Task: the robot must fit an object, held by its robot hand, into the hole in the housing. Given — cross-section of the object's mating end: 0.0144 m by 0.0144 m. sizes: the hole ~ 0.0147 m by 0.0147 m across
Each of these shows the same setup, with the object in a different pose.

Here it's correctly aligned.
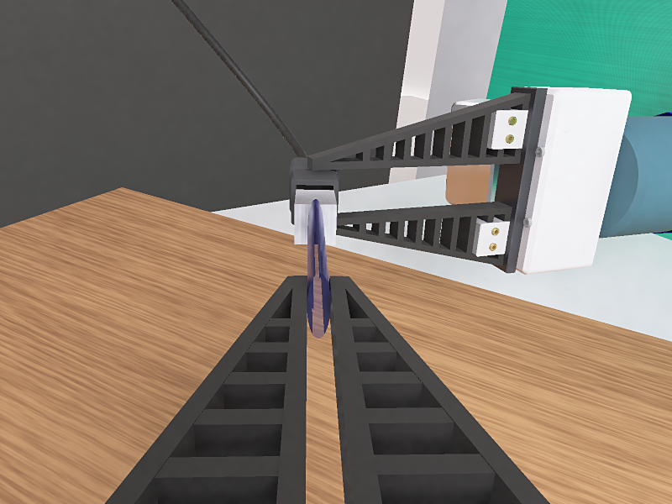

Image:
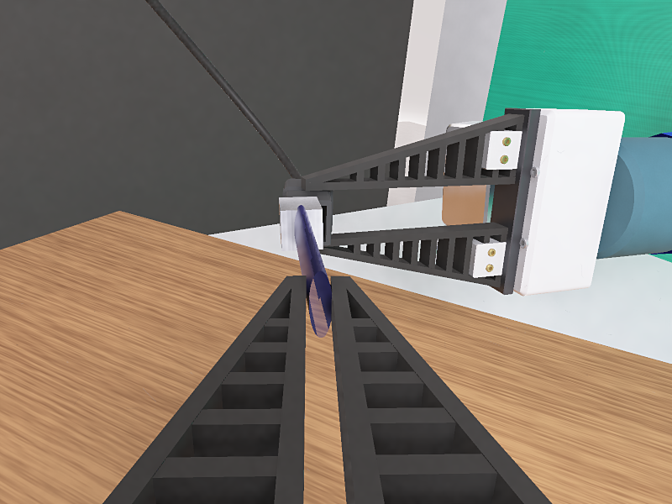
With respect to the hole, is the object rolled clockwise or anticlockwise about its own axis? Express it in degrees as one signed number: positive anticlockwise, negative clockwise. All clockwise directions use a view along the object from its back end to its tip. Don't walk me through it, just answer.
2
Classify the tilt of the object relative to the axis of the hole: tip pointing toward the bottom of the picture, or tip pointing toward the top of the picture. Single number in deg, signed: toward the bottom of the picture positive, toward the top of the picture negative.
-1
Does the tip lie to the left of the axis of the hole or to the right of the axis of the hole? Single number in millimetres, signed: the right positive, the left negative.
-3.7
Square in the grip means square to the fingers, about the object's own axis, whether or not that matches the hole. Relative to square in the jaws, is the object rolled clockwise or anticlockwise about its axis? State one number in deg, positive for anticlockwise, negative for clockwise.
2

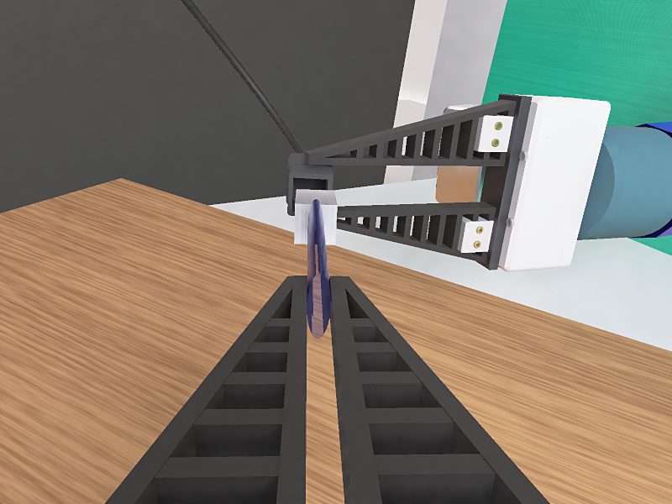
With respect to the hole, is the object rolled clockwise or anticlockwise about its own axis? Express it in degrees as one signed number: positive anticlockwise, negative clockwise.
1
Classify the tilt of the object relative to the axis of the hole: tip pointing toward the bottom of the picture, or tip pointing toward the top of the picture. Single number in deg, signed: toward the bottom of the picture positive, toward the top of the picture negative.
0
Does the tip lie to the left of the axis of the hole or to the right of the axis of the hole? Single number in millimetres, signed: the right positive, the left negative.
1.9
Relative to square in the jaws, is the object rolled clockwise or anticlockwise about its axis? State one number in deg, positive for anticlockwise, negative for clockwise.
-1

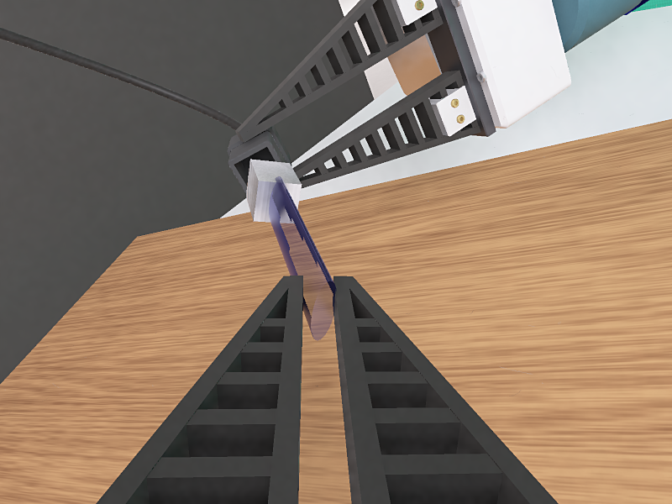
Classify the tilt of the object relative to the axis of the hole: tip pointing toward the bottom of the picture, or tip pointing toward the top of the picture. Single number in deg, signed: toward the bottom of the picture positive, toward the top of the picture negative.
-6
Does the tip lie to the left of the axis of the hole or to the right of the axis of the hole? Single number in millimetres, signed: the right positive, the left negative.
2.7
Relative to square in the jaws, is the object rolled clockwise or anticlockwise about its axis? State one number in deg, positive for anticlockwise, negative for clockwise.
-9
